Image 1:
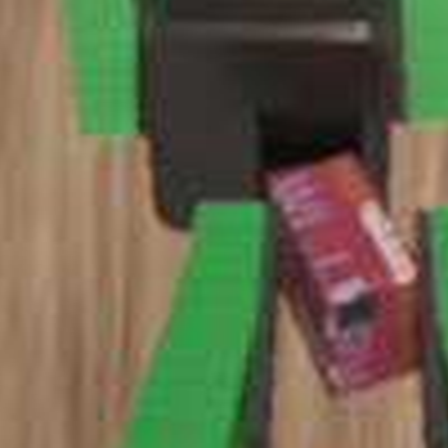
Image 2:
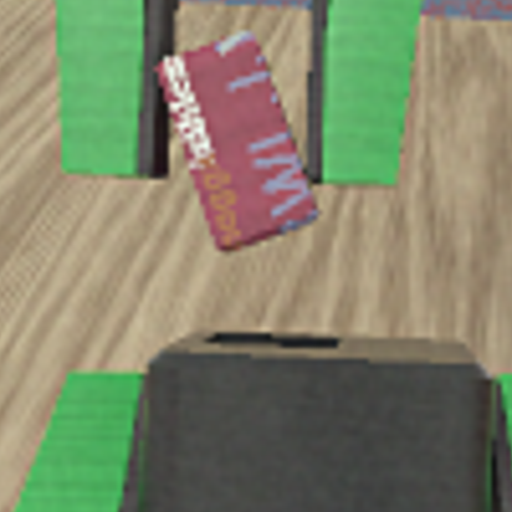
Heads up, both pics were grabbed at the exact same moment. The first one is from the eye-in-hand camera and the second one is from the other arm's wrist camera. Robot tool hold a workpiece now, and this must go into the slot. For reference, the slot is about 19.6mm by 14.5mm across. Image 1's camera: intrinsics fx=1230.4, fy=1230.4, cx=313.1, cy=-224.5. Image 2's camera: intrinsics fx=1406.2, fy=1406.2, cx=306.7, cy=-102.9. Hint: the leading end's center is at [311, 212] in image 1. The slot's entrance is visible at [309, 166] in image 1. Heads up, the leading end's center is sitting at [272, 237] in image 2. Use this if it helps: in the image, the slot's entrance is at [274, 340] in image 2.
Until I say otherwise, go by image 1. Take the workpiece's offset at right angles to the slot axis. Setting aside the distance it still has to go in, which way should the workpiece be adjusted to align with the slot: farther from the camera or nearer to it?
Farther

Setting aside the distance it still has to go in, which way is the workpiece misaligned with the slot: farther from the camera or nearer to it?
Nearer

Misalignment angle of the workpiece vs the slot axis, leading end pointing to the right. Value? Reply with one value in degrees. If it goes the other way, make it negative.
-22

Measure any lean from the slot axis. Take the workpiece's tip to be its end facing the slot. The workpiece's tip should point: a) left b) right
b

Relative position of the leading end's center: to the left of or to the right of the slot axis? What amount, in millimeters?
0.4 mm right

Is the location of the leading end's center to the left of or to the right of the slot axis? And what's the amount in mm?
0.4 mm right
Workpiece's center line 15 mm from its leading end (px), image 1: [354, 296]
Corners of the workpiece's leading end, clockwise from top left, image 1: [273, 177], [344, 157], [347, 245], [278, 266]
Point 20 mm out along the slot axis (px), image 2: [281, 157]
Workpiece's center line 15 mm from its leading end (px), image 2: [229, 109]
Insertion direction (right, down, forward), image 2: [-0.04, 0.97, -0.24]
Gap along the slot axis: 11.1 mm
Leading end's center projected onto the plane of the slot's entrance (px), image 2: [268, 341]
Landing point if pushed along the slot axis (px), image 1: [313, 154]

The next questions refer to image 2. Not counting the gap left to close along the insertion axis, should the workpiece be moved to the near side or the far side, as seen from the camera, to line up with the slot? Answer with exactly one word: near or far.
far
